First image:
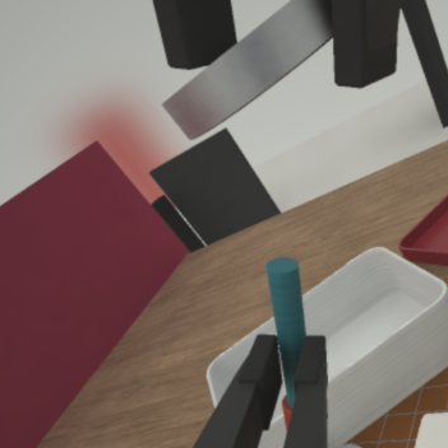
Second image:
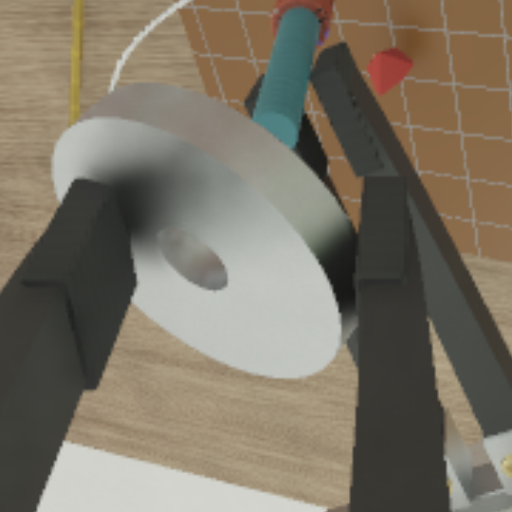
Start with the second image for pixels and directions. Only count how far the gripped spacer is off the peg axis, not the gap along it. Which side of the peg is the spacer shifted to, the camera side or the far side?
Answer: The camera side, 6.8 mm.

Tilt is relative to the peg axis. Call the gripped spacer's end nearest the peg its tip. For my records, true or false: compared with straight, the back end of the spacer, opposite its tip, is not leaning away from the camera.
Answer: False

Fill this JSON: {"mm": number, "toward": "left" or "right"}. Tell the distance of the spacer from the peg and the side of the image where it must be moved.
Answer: {"mm": 3.4, "toward": "right"}

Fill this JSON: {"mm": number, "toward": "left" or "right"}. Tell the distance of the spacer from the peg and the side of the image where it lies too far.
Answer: {"mm": 3.4, "toward": "left"}

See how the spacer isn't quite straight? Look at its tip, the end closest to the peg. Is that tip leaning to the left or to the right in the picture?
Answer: Right

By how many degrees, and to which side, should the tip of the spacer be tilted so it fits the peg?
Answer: 22° to the left
